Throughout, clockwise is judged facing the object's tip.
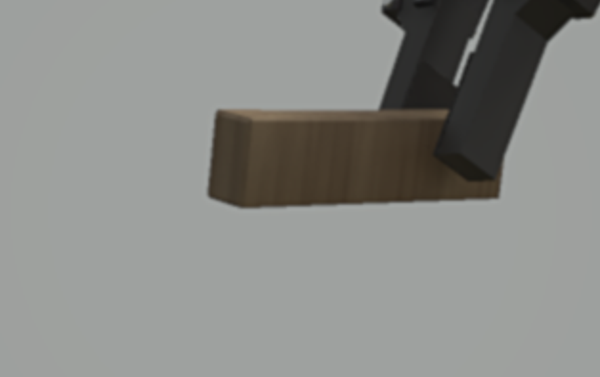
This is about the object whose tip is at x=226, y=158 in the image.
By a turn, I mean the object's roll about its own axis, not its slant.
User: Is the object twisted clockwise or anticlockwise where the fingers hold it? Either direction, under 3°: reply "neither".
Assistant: Clockwise
